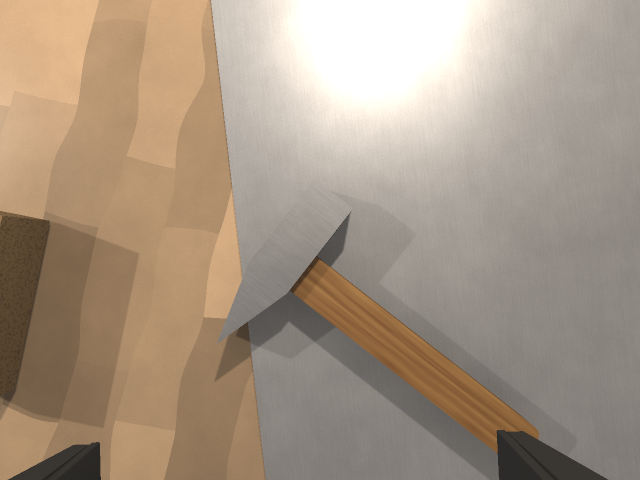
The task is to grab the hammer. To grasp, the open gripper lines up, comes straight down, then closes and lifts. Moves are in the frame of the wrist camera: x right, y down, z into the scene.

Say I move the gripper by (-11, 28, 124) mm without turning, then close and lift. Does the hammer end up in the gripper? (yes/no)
no

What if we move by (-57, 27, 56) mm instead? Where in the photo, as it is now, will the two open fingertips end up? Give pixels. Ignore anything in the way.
(31, 459) and (294, 451)
